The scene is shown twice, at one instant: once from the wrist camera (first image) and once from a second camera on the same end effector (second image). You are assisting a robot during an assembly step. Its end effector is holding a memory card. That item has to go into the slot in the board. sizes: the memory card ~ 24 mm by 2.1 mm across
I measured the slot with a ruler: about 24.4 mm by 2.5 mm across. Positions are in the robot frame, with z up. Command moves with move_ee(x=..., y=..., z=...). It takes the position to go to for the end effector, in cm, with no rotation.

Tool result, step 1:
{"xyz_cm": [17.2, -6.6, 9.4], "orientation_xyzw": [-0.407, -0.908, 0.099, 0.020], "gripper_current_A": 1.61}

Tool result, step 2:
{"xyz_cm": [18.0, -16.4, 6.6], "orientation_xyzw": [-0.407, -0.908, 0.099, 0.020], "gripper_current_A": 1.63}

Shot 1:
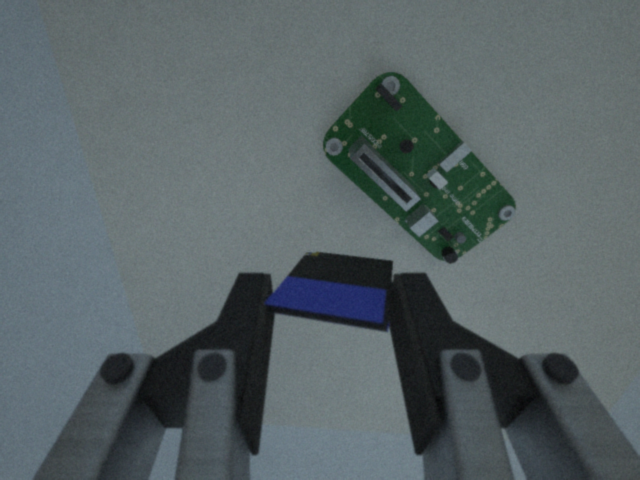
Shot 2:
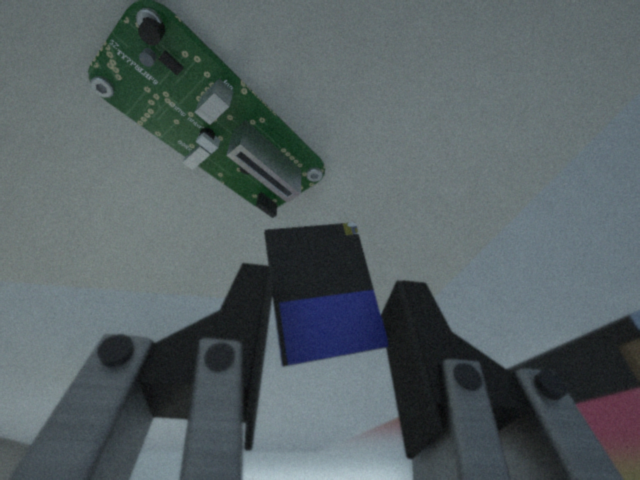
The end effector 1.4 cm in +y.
move_ee(x=18.0, y=-15.0, z=6.6)

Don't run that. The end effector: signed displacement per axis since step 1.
[0.8, -9.8, -2.8]
